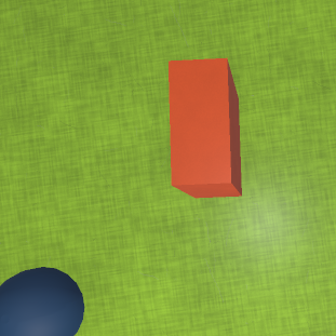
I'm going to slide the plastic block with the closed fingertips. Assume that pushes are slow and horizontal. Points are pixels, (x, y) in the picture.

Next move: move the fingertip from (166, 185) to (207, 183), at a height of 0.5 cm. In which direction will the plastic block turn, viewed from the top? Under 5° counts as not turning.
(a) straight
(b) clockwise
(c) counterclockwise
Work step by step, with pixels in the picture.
In the picture, it goes mostly right.
The center of mass is at (209, 136). Projected to the push's height, it's at (215, 145).
The push's line passes below the center of mass.
Pushing right, below the center of mass, turns it counterclockwise.
Answer: c
